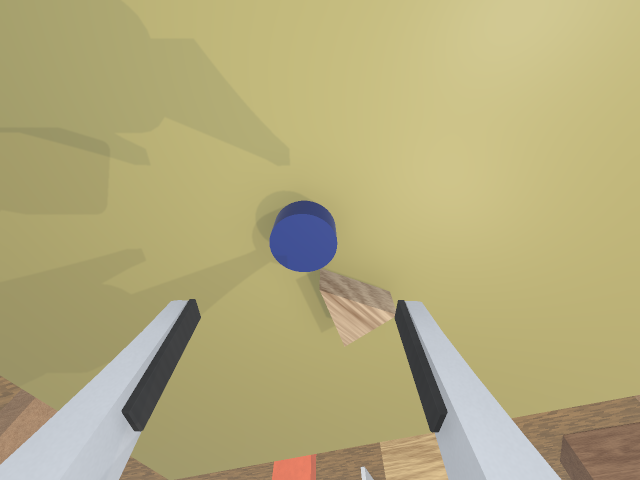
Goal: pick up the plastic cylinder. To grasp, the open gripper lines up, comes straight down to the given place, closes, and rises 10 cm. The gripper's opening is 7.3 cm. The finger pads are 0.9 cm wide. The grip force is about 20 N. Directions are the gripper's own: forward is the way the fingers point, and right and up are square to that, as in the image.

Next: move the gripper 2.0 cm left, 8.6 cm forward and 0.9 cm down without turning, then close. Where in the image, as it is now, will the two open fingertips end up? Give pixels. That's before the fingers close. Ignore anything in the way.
(222, 225) and (332, 226)

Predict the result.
A finger hits the plastic cylinder on the way in.

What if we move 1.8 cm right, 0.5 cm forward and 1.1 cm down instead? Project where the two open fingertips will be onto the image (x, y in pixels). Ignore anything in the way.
(254, 320) and (433, 320)

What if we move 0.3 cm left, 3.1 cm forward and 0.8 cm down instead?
(221, 275) and (371, 275)
